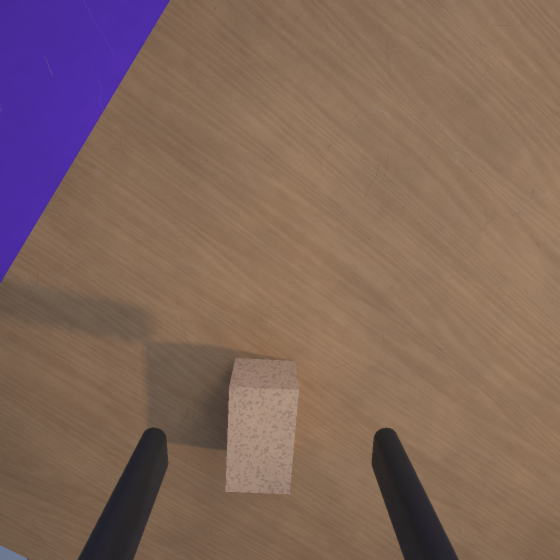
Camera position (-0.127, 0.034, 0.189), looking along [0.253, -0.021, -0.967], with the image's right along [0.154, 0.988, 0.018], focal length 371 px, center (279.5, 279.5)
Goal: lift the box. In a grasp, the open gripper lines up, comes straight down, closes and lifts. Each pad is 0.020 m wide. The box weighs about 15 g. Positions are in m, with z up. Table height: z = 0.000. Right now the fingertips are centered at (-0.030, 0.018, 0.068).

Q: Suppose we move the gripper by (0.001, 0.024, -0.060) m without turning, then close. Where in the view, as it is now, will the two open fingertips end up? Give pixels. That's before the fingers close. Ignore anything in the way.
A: (243, 367) and (388, 367)

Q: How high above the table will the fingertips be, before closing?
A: 0.009 m

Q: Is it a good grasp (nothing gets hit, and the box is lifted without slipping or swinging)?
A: No.

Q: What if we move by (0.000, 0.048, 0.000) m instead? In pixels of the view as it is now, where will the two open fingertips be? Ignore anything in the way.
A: (294, 431) and (498, 431)

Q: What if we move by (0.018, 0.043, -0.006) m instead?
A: (285, 461) and (476, 461)

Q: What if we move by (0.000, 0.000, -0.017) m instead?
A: (178, 422) and (362, 422)

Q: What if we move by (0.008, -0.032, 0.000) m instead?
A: (90, 479) and (293, 478)
